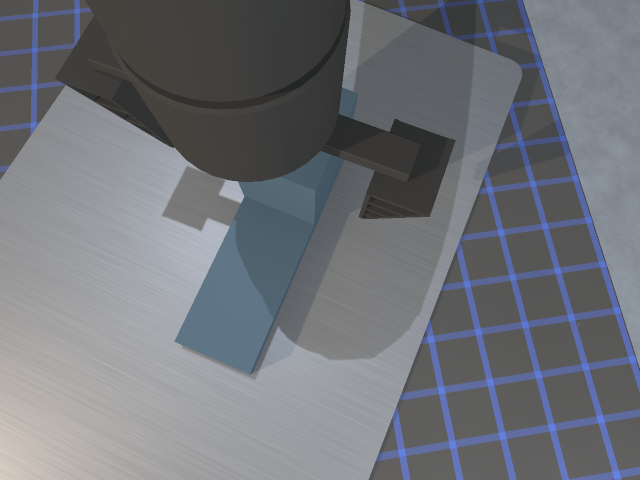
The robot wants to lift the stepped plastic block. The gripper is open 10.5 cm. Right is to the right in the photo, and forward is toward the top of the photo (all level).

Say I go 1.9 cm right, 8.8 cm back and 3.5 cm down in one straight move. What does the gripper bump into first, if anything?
The stepped plastic block
